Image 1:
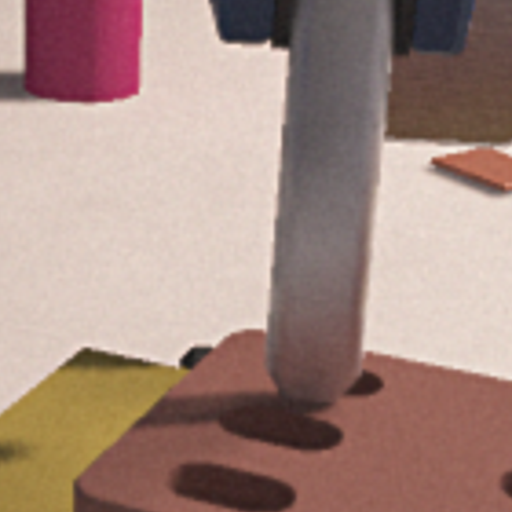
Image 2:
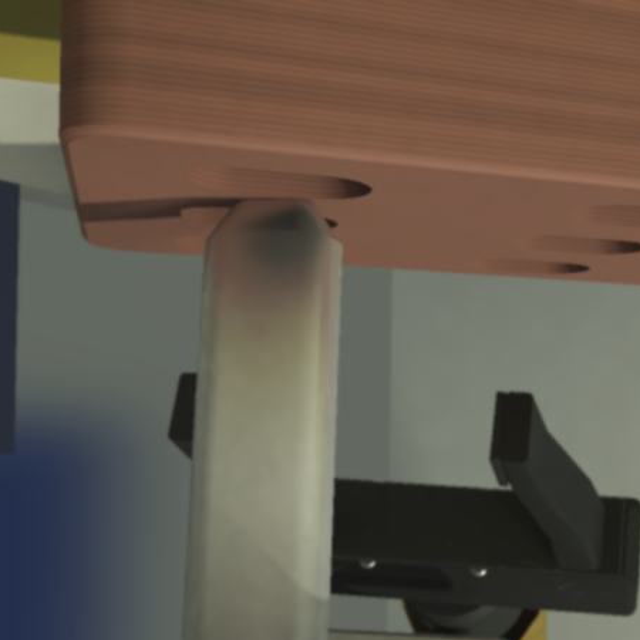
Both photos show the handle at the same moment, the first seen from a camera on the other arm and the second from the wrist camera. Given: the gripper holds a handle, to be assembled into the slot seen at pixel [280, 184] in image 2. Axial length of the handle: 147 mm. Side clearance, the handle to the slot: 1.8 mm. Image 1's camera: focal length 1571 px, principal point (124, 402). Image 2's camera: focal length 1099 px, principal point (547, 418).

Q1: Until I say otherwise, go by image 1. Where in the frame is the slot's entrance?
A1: (325, 376)

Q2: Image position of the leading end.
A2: (310, 397)

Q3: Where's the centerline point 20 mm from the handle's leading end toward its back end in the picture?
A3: (322, 256)

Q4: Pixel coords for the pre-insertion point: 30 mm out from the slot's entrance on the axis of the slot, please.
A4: (342, 178)

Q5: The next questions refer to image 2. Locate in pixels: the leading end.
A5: (275, 207)

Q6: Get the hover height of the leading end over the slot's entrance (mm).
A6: 0

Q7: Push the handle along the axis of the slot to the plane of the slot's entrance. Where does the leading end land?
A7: (275, 202)

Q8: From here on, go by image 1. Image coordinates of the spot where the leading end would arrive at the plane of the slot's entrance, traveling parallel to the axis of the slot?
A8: (309, 400)

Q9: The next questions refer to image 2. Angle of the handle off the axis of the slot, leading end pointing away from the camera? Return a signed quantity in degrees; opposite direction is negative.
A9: 9

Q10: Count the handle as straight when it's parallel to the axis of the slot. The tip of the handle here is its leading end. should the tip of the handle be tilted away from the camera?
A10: no

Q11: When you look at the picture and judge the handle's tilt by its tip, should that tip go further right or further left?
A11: The tip should go further left.

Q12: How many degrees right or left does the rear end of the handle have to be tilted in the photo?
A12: 2° right.

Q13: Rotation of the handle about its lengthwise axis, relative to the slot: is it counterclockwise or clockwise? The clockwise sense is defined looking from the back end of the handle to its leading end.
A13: counterclockwise

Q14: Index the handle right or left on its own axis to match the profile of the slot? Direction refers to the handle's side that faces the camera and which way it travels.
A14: right

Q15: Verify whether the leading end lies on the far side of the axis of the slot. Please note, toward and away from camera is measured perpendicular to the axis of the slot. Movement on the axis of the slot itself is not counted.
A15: yes

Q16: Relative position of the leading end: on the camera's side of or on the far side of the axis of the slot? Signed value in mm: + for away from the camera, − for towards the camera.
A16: 8
